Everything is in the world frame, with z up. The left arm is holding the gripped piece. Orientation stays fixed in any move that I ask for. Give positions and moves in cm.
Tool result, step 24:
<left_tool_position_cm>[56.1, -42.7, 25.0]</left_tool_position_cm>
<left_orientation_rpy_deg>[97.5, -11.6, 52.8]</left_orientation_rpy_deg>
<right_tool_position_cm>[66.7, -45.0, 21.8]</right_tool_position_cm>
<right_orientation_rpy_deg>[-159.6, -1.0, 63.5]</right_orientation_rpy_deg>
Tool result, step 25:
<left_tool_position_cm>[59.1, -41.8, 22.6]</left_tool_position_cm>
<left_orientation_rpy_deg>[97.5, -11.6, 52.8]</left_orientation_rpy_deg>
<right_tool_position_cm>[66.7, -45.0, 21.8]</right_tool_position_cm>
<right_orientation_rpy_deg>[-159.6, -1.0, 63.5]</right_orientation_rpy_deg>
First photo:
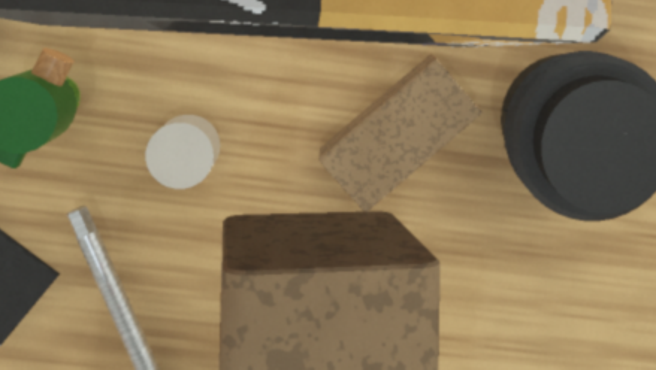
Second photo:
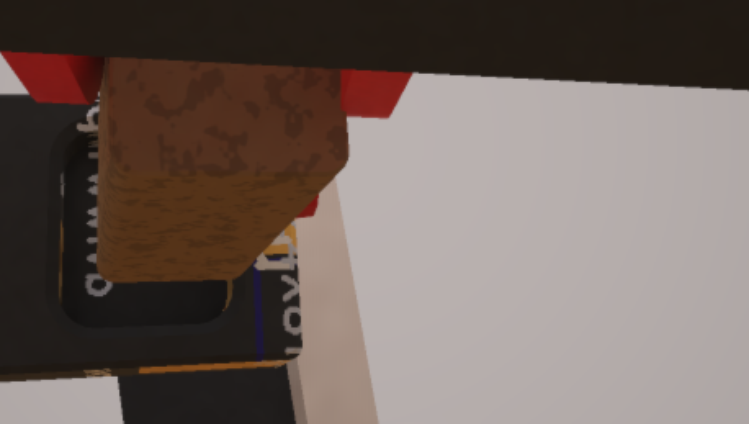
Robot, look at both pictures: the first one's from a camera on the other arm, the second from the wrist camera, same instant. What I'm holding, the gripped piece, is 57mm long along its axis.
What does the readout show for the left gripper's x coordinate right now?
59.1
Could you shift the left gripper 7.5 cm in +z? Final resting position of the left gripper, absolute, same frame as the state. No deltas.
[59.1, -41.8, 30.1]
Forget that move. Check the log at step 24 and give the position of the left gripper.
[56.1, -42.7, 25.0]
